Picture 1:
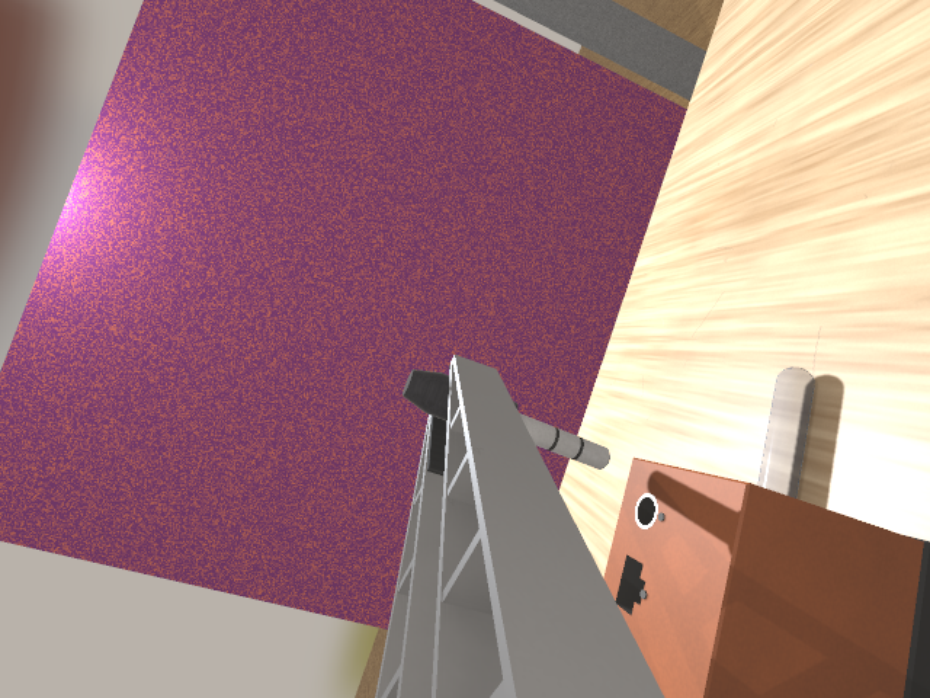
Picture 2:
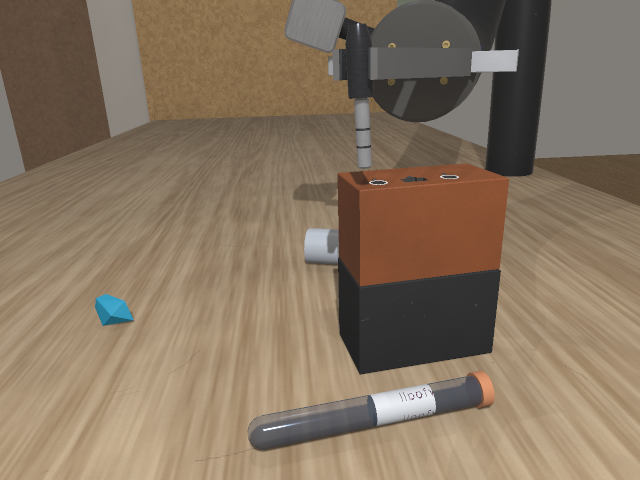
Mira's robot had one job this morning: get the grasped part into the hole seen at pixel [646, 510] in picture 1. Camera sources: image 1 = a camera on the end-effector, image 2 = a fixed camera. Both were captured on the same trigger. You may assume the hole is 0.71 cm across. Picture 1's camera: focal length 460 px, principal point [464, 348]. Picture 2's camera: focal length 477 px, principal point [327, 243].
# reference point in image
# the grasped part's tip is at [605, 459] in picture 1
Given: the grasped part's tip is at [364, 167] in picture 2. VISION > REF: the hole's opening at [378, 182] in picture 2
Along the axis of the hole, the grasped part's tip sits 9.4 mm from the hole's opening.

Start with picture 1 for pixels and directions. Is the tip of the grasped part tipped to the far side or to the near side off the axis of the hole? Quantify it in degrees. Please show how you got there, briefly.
If it were straight, the grasped part would be seen about 60° from end-on
It's seen about 58° from end-on
Its back end leans 60 - 58 = 2° to the near side, so its tip points to the far side
Answer: Far side, 2 degrees

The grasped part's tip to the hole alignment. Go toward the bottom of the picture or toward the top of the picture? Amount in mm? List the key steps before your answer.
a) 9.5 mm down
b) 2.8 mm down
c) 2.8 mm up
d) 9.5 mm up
Tip at [605, 459], hole at [646, 510]
Gap along the axis ≈ 9.4 mm
Pushed straight in, it lands at [634, 469]
Its miss has a component of 36.3 px toward the top of the picture
Scale that way ≈ 3.81 px/mm
Offset = 36.3 / 3.81 = 9.5 mm
Answer: a

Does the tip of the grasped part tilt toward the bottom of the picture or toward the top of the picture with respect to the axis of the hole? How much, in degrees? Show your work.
Tip at [605, 459]
50 mm back along its center line: [438, 394]
If it were straight, that would be at [434, 403]
The difference has a component of 9.4 px toward the top of the picture
At about 3.96 px/mm, that's 9.4 / 3.96 = 2.4 mm
Its back end leans asin(2.4 / 50) = 3° that way, so its tip points toward the bottom of the picture
Answer: Down, 3 degrees

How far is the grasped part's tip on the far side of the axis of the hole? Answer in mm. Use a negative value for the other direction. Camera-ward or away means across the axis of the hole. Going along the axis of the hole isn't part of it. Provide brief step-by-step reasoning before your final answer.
Picture 1: tip at [605, 459], hole at [646, 510]
Picture 2: tip at [364, 167], hole at [378, 182]
Let g be the gap along the axis, d the offset away from picture 1's camera, and s the offset downward in picture 1
s ≈ -9.5 mm
In picture 1 it looks 12.6 mm out along the axis: 0.81 g + 0.59 d + 0.03 s = 12.6
In picture 2 it looks 6.6 mm out along the axis: 0.97 g - 0.21 d + 0.07 s = 6.6
Solving: g = 9.4 mm, d = 8.9 mm
Answer: 8.9
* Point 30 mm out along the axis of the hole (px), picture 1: [541, 478]
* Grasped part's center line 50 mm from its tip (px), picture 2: [358, 46]
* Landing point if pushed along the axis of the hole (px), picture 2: [364, 188]

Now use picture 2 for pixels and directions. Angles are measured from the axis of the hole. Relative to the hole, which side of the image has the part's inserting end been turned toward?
Right
